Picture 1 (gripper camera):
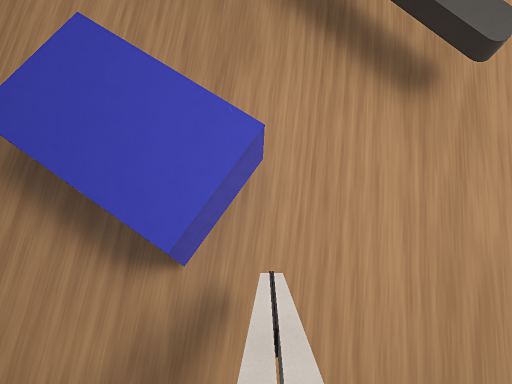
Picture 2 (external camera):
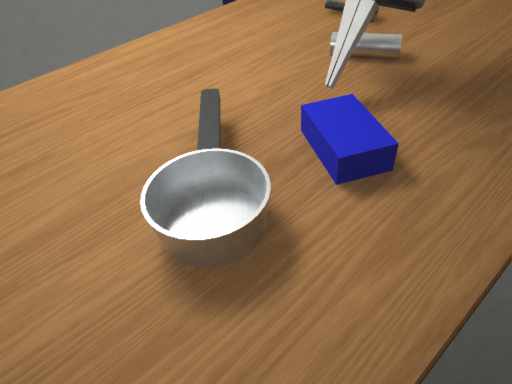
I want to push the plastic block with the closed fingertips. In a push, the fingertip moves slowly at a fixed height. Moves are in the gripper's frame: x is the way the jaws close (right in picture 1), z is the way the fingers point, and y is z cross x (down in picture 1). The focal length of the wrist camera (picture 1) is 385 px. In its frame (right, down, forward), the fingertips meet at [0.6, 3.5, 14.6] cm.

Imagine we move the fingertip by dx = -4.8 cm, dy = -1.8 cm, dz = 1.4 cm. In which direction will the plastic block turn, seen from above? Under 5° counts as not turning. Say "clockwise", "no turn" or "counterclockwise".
clockwise

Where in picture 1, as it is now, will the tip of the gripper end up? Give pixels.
[148, 224]

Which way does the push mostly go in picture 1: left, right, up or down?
left

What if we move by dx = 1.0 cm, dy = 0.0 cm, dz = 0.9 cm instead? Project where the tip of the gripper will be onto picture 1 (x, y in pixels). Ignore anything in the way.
[294, 270]

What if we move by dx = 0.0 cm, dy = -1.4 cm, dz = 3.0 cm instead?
[268, 218]

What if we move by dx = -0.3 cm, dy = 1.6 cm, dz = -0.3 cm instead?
[262, 323]

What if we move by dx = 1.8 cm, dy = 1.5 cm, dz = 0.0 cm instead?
[317, 317]

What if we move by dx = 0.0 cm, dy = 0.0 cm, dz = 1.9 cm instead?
[269, 258]
